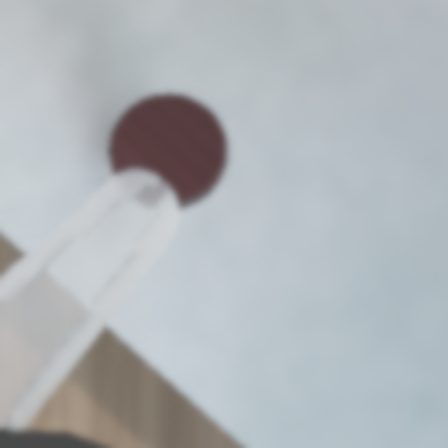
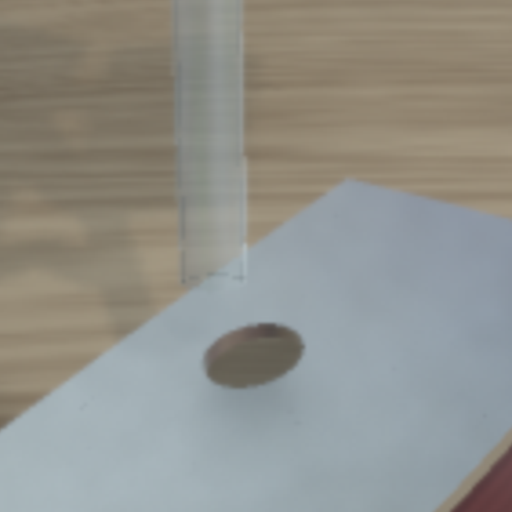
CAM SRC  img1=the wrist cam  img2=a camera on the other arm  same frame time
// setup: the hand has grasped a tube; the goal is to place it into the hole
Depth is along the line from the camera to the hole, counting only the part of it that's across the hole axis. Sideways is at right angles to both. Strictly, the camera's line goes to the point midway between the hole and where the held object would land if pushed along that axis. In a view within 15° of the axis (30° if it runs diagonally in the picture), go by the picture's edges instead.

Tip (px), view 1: [138, 212]
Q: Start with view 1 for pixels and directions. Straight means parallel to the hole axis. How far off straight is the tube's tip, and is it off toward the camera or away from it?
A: 15°, away from the camera
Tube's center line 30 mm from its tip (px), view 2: [207, 48]
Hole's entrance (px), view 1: [168, 151]
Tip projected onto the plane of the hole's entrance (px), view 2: [228, 338]
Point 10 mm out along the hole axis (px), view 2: [235, 291]
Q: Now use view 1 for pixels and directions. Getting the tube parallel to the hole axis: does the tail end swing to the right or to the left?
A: Right
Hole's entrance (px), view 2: [252, 354]
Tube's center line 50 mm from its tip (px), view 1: [16, 342]
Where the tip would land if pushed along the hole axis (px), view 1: [127, 181]
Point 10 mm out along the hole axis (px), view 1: [182, 184]
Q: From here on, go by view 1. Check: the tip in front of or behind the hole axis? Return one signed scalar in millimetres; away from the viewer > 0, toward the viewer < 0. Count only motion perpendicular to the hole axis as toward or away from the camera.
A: 1.6
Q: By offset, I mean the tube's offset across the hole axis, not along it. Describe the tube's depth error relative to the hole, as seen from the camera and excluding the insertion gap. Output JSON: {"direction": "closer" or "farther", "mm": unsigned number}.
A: {"direction": "farther", "mm": 1.6}
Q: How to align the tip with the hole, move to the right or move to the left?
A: Right
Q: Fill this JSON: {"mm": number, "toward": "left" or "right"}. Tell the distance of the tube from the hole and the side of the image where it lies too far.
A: {"mm": 5.4, "toward": "left"}
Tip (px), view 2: [213, 282]
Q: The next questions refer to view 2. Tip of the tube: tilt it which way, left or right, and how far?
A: 13° to the right
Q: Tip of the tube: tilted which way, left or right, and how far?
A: 13° to the left
